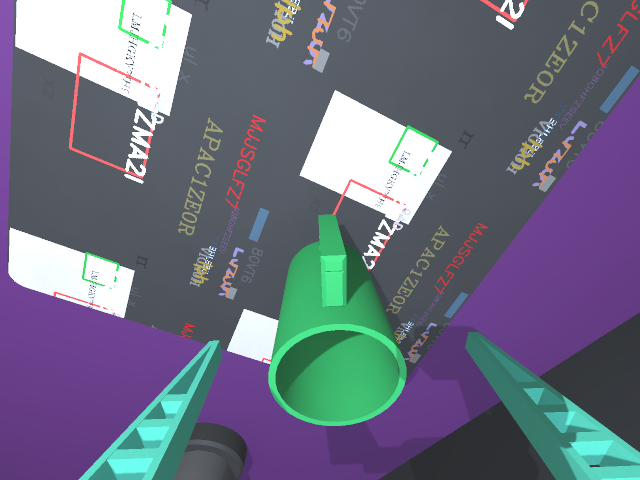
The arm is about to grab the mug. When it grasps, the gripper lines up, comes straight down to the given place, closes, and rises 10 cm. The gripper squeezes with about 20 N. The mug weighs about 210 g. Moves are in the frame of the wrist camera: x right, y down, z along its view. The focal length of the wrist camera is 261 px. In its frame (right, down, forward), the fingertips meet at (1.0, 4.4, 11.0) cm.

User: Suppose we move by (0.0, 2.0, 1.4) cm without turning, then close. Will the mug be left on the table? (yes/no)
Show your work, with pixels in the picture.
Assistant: Open fingertips: (231, 378) and (449, 370)
Their height above the table: 10.7 cm
Way in: clear.
Between the pads: nothing. They close 0.4 cm short of it.
Answer: yes

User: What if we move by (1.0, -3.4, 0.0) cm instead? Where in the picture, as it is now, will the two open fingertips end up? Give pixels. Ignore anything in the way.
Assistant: (246, 267) and (491, 260)

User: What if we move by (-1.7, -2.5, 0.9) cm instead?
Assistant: (190, 285) and (417, 278)

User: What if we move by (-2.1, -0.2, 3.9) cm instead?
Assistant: (210, 316) and (392, 311)

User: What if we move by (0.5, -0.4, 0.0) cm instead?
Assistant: (233, 339) and (479, 331)
